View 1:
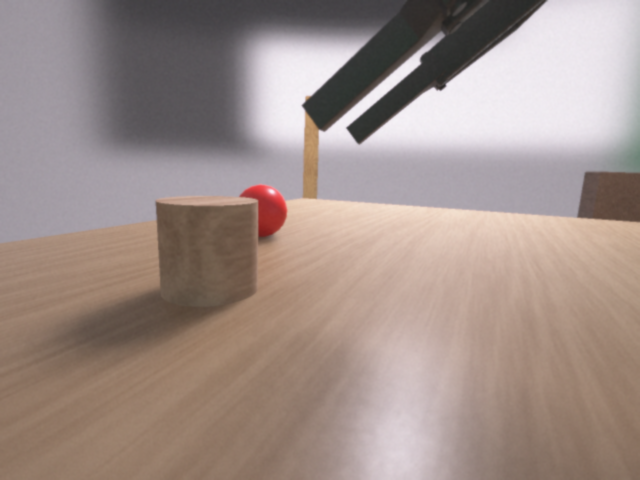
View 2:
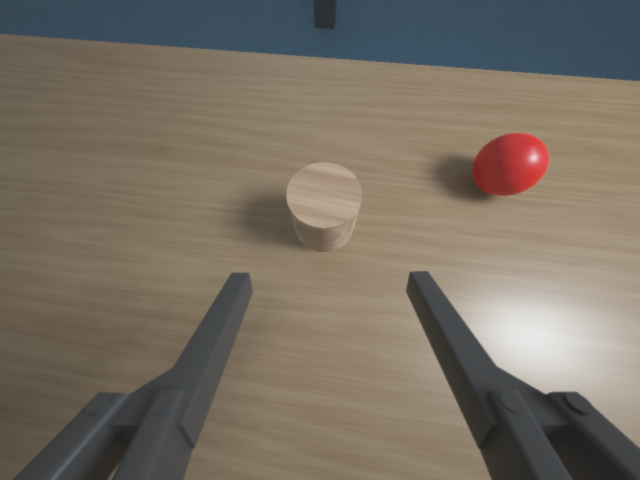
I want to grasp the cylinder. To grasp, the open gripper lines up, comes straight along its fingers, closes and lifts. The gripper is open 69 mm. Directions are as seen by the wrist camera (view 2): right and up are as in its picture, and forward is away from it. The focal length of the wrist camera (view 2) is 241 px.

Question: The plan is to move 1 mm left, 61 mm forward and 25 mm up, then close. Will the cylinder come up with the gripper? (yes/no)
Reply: no
